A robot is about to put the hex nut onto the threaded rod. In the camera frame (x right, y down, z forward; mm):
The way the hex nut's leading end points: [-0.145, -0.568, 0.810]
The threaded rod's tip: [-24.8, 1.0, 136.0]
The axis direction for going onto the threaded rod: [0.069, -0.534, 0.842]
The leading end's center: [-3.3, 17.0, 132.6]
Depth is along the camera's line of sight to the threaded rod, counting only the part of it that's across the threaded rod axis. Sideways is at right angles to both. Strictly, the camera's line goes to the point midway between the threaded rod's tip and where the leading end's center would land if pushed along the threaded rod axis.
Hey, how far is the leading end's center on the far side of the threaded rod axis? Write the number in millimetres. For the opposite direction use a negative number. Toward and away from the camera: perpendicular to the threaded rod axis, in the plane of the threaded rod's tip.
5
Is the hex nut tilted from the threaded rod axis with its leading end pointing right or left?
Left
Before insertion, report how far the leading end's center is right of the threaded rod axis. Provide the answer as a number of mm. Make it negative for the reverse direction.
25
